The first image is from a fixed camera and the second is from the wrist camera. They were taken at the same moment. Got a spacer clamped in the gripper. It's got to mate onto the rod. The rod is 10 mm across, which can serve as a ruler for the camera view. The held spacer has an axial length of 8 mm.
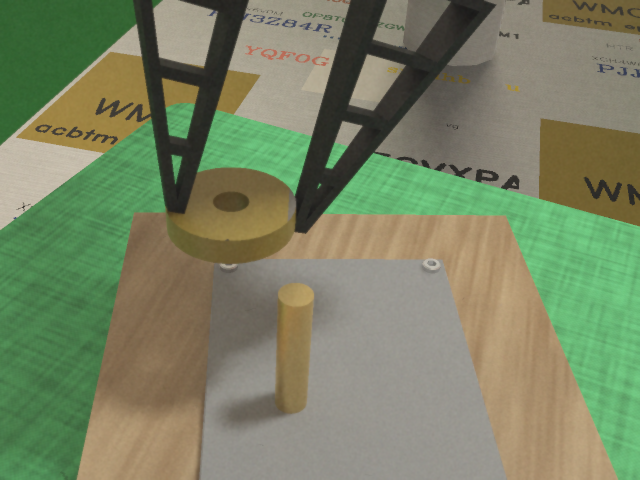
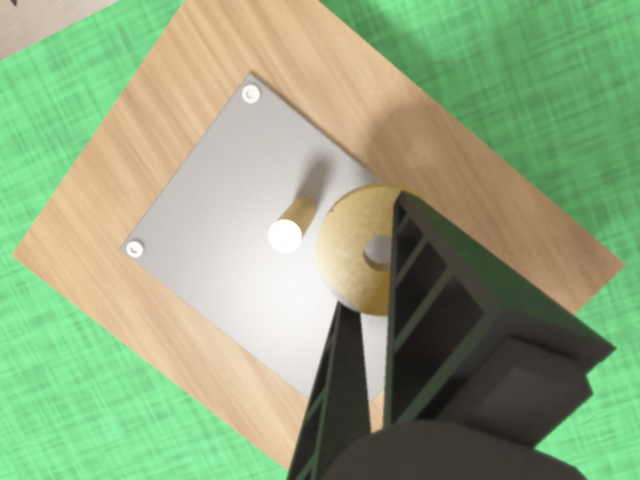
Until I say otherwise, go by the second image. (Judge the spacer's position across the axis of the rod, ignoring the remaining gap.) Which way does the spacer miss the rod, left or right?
right

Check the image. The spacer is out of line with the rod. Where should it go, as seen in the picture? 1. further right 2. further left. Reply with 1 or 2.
2
